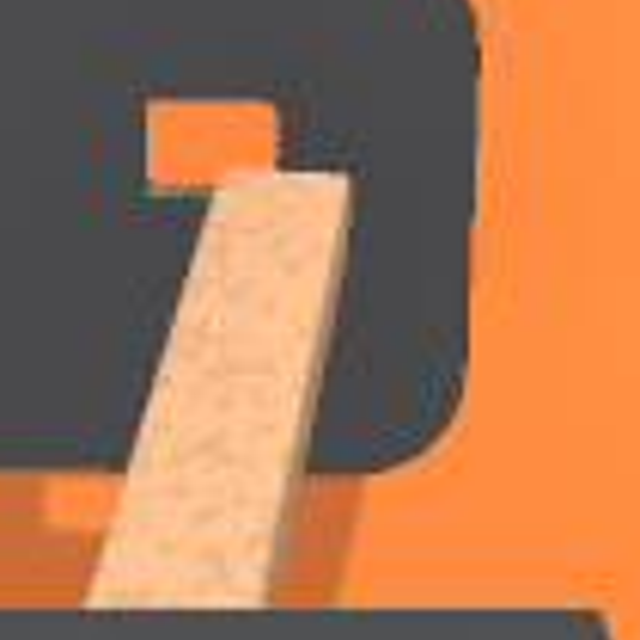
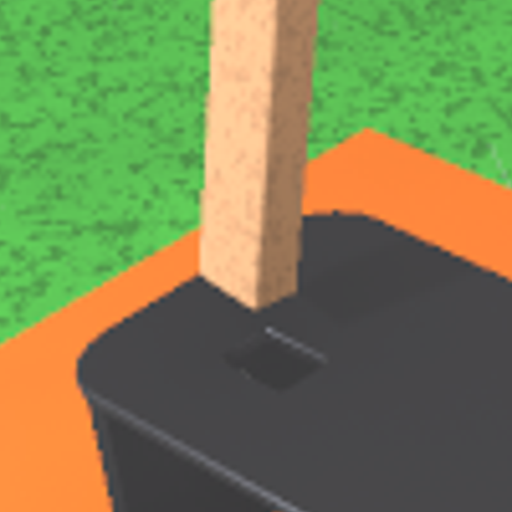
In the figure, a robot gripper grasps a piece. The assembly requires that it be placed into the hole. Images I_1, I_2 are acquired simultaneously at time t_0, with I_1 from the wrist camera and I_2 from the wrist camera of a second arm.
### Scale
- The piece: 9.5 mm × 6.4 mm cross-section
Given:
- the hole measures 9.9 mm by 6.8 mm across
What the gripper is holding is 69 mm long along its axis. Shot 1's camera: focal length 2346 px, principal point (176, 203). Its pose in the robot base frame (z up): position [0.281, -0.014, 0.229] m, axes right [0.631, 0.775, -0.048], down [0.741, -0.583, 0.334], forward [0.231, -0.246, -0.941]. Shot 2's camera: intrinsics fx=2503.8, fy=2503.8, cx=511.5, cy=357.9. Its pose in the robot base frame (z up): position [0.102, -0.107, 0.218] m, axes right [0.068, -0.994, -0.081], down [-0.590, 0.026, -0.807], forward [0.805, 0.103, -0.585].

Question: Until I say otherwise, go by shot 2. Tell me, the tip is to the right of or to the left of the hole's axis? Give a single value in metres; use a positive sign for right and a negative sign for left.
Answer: -0.0014
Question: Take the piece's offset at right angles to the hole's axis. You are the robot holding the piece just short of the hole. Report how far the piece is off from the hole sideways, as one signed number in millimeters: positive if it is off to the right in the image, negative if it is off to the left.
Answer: -1.4 mm
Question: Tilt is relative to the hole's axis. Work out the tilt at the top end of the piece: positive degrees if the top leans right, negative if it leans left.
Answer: +11°
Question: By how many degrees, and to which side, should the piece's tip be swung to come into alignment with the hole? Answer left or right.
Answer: 11 degrees, right
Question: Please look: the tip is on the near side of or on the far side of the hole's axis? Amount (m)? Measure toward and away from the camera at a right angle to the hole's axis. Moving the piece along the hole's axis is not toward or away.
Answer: 0.0060 m to the far side
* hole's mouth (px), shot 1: (209, 147)
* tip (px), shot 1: (284, 210)
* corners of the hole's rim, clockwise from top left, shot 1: (143, 102), (276, 104), (275, 191), (144, 189)
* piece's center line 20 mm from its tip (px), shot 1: (246, 358)
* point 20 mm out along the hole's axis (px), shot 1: (199, 240)
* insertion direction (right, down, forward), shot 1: [0.05, -0.33, 0.94]
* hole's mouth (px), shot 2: (273, 359)
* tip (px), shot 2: (247, 281)
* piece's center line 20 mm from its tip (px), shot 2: (258, 120)
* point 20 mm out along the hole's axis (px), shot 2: (247, 204)
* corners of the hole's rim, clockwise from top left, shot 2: (220, 358), (265, 329), (327, 360), (281, 391)
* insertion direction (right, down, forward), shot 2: [0.08, 0.81, 0.58]
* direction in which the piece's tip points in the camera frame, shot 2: [-0.11, 0.83, 0.55]
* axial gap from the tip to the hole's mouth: 0.0066 m
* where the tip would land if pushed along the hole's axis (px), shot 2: (255, 330)
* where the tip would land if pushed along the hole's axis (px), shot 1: (284, 180)
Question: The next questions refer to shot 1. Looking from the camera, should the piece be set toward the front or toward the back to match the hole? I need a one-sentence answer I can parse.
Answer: It should be set toward the front.
